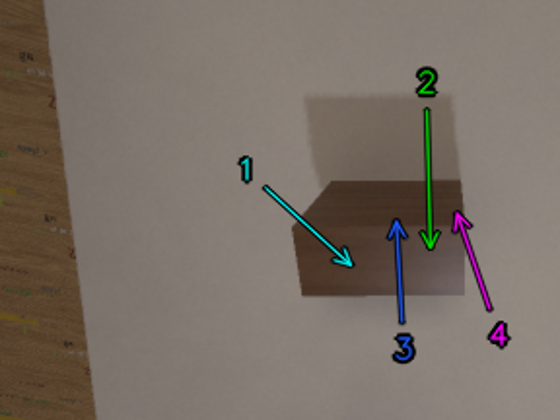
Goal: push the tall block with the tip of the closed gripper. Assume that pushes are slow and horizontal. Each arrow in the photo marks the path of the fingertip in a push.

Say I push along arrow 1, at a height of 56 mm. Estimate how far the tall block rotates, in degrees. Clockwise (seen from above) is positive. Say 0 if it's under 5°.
-23
